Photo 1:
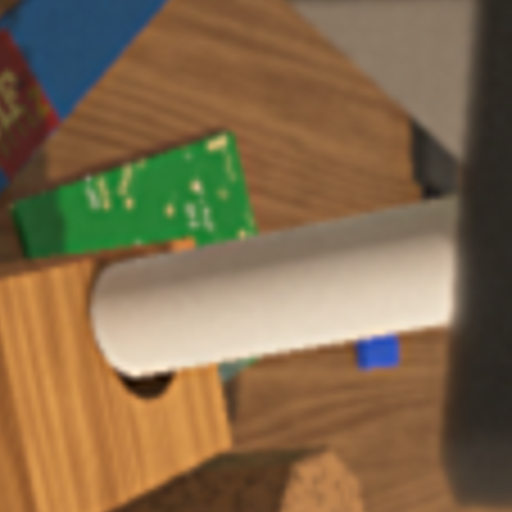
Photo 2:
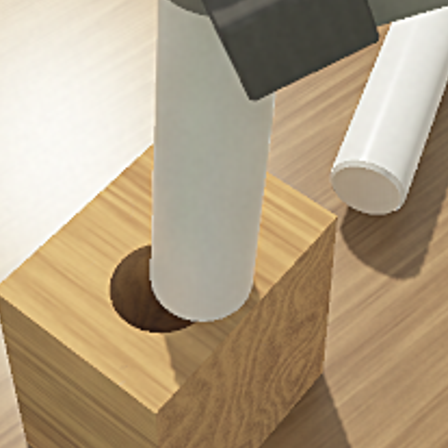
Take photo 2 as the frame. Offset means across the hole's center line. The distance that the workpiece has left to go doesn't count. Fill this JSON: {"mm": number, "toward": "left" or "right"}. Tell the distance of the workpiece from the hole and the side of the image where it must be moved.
{"mm": 6.3, "toward": "left"}
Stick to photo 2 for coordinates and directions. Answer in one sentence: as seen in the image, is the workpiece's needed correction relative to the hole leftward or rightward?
Its needed correction is leftward.
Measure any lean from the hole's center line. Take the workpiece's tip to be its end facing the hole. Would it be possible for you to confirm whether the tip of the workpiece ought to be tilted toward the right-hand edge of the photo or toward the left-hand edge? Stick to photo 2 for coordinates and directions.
It ought to be tilted toward the right-hand edge.
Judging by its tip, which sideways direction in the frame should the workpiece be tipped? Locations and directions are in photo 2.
Right
